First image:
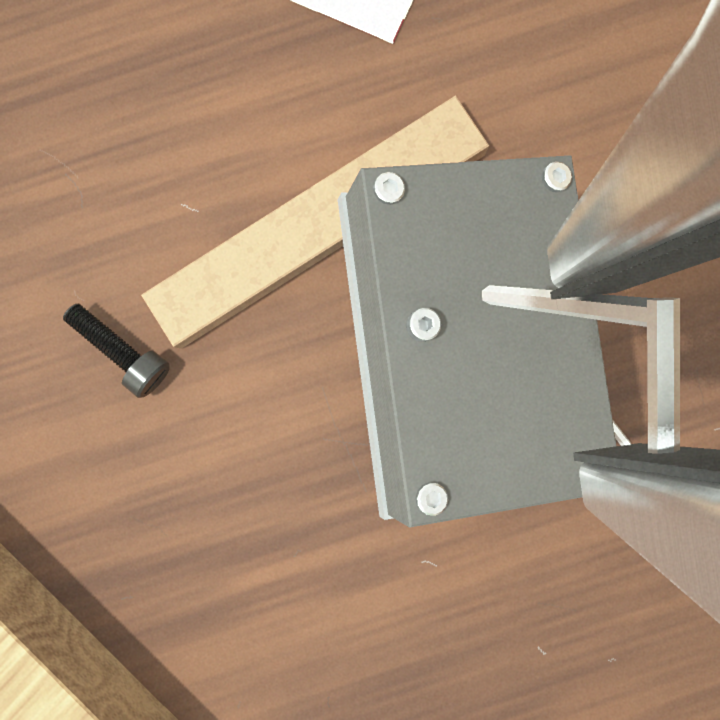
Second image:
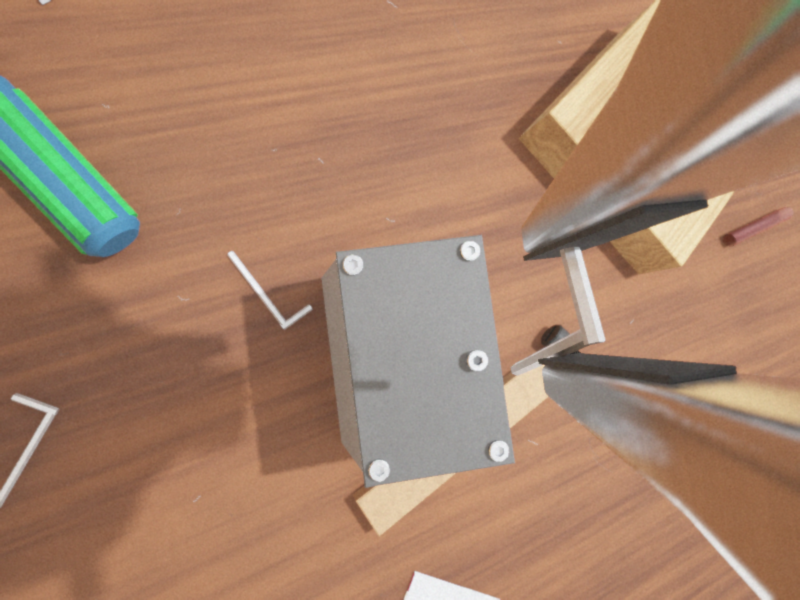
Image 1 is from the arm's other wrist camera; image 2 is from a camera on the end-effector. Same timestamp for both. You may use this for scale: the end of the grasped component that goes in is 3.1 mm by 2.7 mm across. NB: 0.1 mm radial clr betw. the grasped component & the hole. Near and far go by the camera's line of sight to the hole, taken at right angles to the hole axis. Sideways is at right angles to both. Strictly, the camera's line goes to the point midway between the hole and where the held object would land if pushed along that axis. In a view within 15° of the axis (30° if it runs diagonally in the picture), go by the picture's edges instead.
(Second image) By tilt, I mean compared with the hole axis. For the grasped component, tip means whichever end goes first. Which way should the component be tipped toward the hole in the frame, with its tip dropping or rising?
rising
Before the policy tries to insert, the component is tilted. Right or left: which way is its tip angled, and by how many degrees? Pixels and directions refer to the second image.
Right, 3 degrees
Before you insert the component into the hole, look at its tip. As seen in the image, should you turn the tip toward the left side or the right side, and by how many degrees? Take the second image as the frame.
The left side, 3 degrees
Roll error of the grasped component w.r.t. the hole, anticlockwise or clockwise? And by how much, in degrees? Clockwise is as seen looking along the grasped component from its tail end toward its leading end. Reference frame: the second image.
0°
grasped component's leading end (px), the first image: [489, 294]
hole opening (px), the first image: [426, 323]
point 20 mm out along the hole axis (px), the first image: [457, 309]
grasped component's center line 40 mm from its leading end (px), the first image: [644, 312]
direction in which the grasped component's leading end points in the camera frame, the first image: [-0.24, -0.14, 0.96]
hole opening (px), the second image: [478, 360]
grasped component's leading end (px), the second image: [516, 369]
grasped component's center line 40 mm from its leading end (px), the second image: [584, 337]
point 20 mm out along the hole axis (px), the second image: [495, 365]
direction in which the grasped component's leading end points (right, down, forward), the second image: [-0.03, 0.29, 0.96]
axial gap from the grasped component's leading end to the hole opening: 37 mm
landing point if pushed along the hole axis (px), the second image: [479, 359]
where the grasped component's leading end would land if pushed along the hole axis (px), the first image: [424, 325]
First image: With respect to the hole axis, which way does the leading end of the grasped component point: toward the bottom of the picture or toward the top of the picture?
up
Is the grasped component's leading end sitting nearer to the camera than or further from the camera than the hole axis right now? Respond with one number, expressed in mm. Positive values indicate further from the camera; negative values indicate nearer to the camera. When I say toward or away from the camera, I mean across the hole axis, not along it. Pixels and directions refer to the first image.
0
